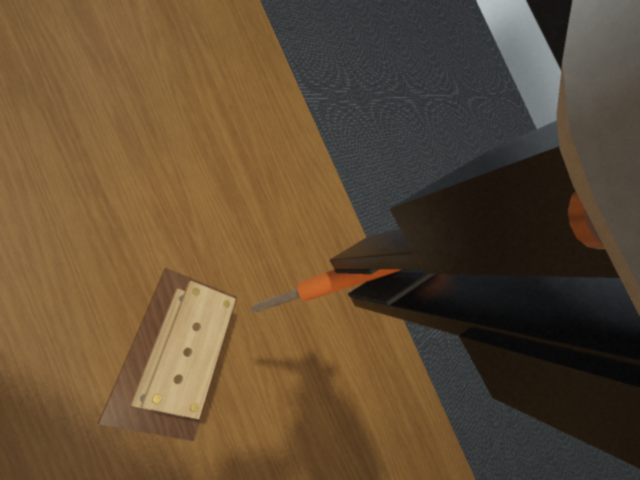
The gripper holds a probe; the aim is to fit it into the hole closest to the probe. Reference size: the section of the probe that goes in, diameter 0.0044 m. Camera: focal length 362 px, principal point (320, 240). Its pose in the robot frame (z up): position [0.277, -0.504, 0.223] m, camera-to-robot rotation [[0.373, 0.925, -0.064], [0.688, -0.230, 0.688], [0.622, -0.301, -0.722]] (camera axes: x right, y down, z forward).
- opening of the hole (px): (196, 326)
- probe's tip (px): (248, 310)
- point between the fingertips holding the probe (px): (361, 270)
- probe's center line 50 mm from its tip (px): (326, 283)
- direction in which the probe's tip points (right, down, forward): [-0.76, 0.34, 0.56]
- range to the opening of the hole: 24.9 cm
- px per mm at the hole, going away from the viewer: 1.6
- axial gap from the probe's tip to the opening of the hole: 6.9 cm
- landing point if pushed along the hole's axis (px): (196, 328)
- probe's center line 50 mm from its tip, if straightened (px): (309, 290)
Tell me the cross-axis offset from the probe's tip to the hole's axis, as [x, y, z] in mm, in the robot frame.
[-0.8, 0.5, 0.0]
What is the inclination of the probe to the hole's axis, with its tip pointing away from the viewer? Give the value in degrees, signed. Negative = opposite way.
-12.3
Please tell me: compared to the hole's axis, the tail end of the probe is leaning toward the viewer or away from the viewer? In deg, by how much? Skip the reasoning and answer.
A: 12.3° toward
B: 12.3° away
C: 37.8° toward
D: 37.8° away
B
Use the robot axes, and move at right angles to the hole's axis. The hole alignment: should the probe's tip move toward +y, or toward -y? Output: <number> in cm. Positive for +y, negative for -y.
0.1
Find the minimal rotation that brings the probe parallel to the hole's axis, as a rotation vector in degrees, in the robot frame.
[12, 0, 0]
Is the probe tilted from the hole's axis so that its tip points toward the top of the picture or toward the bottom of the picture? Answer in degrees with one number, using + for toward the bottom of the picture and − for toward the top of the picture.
0.7
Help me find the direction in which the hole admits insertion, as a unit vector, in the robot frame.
[0.00, 0.00, -1.00]
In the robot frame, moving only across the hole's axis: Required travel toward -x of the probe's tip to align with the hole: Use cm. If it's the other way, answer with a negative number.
0.1
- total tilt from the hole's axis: 12.4°
